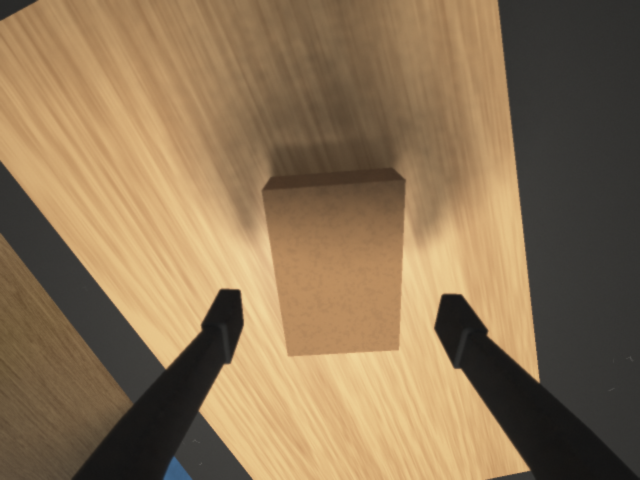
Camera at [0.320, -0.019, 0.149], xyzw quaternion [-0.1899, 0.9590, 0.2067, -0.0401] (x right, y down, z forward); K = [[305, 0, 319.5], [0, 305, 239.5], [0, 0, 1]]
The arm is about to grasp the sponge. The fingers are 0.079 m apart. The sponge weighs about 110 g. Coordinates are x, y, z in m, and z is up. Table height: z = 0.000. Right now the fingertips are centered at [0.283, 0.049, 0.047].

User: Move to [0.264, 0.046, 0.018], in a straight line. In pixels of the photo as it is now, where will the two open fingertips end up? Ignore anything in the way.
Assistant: [295, 278] and [452, 282]

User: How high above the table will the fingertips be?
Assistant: 0.018 m

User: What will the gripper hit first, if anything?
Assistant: The sponge
